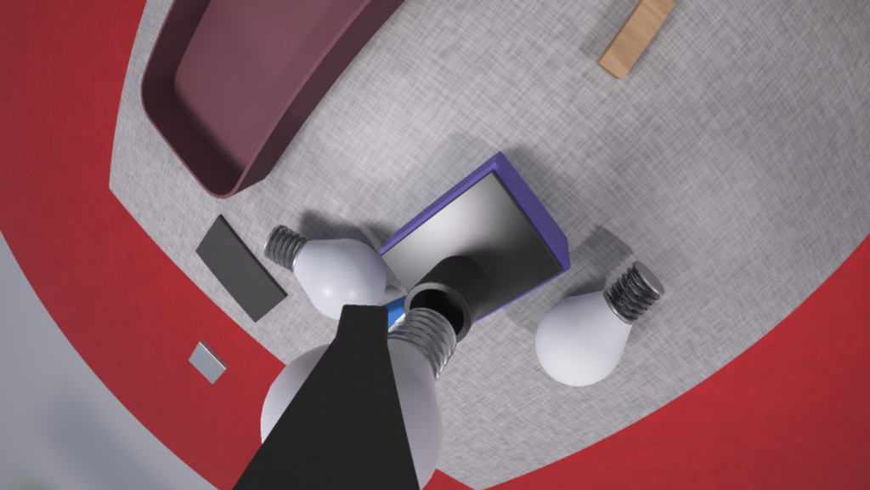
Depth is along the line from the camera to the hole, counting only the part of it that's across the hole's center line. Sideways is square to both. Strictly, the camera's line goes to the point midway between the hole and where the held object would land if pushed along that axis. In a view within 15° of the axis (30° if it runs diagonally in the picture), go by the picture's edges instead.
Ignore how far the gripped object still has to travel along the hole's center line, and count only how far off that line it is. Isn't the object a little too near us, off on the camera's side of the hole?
Yes
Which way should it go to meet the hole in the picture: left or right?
Left
